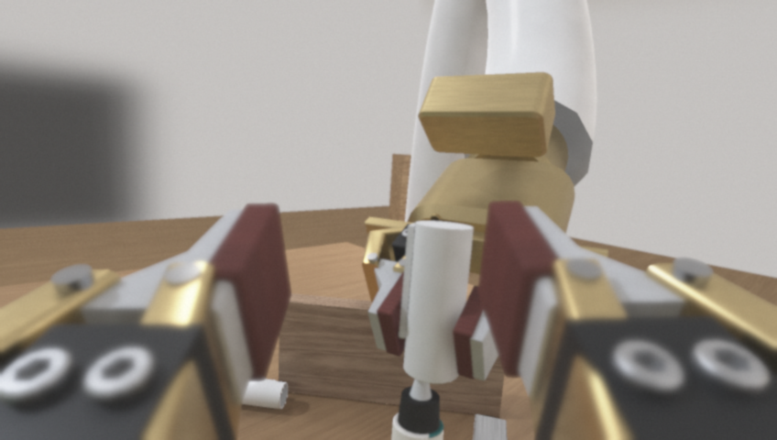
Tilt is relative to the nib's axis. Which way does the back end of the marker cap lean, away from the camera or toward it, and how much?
Toward the camera, 2.0 degrees.
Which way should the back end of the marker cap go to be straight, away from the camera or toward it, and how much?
Away from the camera, 2.0 degrees.
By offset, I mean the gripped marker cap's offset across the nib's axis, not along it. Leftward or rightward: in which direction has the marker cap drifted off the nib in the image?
Rightward
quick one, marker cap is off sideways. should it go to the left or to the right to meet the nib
to the left
